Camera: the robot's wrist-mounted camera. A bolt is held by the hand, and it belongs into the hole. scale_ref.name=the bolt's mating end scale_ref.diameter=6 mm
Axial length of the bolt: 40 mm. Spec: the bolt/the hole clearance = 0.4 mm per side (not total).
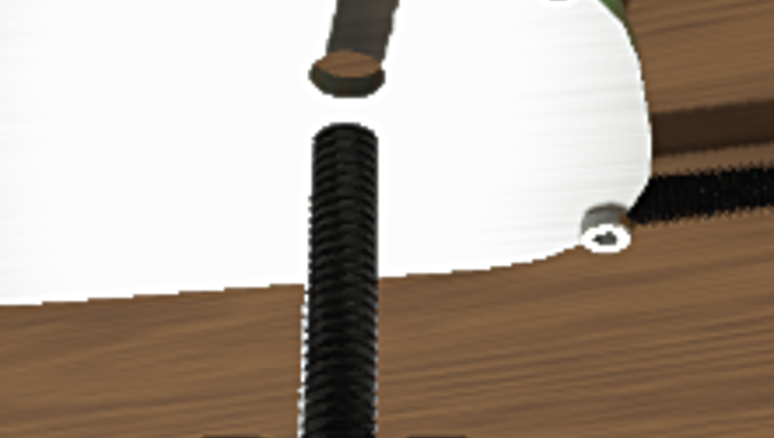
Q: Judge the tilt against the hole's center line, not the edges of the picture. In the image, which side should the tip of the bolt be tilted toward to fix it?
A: Right
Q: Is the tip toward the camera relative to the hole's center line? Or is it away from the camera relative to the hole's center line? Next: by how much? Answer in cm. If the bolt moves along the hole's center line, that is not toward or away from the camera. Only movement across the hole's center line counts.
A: away, 0.27 cm
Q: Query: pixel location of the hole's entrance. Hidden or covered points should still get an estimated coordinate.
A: (347, 76)
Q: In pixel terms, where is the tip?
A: (345, 139)
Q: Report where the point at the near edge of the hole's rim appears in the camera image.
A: (349, 51)
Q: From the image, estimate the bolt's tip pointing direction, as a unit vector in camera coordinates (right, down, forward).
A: [-0.04, -0.70, 0.71]
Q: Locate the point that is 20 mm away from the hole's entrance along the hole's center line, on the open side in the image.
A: (331, 281)
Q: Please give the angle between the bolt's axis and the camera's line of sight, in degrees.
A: 55 deg
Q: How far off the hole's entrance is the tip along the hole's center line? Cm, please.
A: 0.47 cm
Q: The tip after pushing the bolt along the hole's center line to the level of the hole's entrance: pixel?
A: (349, 95)
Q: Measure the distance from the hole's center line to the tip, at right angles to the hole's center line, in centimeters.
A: 0.27 cm
